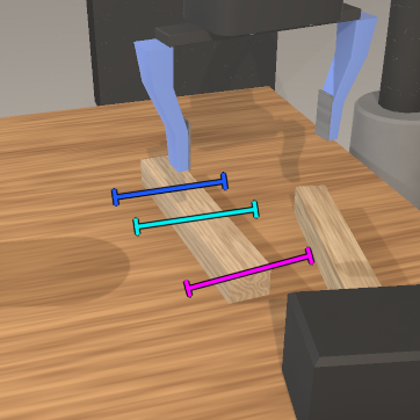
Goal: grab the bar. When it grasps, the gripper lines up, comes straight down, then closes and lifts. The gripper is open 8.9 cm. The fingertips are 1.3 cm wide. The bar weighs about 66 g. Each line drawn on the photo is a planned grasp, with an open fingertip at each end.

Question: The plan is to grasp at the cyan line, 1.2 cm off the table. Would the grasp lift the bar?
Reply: Yes.
